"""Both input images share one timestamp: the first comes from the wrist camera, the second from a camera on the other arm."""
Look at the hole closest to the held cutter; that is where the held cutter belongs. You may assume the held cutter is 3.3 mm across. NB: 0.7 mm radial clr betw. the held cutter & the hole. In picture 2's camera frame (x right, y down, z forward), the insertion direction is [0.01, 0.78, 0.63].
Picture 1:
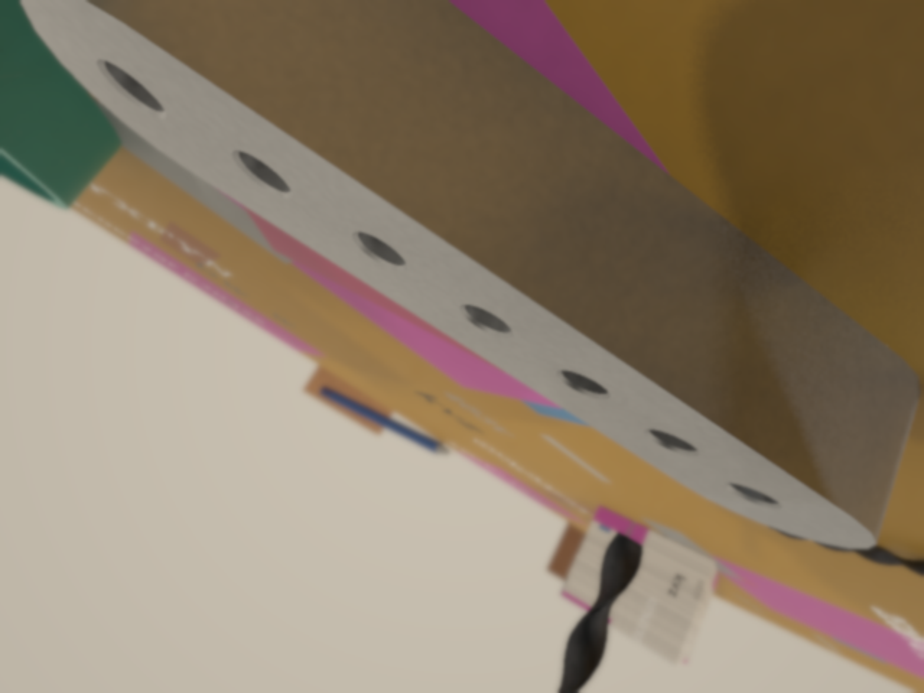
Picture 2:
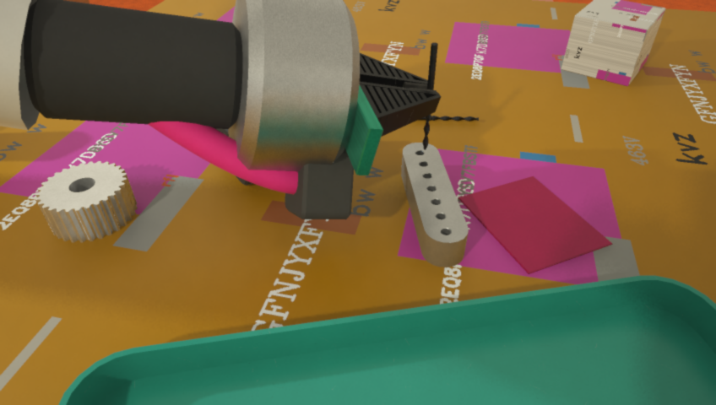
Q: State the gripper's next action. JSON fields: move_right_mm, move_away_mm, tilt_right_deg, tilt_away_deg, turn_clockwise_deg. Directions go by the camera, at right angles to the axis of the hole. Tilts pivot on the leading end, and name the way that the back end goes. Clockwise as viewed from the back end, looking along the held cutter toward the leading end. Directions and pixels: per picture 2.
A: {"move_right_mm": -0.1, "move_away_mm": -0.1, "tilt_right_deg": 0, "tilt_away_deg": 0, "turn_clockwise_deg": 0}
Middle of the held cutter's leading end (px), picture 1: [630, 539]
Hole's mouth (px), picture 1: [671, 442]
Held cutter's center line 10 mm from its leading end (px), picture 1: [586, 644]
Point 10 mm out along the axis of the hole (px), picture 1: [631, 538]
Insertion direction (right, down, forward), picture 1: [0.47, -0.84, 0.25]
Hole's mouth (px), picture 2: [423, 163]
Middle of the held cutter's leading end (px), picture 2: [424, 148]
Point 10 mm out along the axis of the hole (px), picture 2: [424, 148]
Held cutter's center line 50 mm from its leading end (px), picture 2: [433, 59]
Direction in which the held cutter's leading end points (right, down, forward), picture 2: [0.00, 0.78, 0.62]
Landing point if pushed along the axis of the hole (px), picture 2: [423, 163]
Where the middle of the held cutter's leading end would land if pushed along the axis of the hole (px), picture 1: [671, 443]
